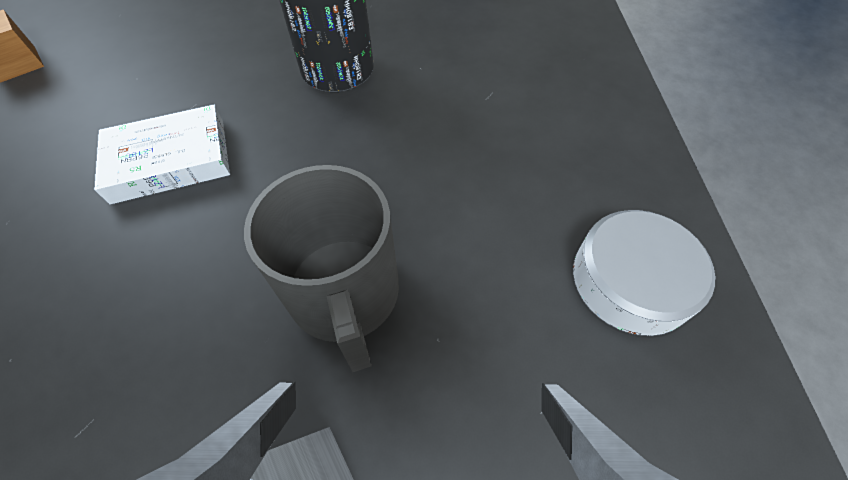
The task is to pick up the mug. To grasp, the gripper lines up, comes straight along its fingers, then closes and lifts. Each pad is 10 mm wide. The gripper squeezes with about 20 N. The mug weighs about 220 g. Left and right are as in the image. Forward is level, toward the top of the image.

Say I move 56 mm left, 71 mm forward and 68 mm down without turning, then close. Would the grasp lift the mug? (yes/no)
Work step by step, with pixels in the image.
Open fingertips: (248, 294) and (400, 295)
Their height above the table: 62 mm
Way in: clear.
The fingers overlap it by 20 mm from their tips.
Width at the pads: 49 mm
Once gripped, the pads press on it head-on.
Weight: about 220 g
Center of mass: (335, 271)
The pads can hold that.
Answer: yes

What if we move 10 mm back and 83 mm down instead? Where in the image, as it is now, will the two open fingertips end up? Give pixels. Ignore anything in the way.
(334, 452) and (508, 454)
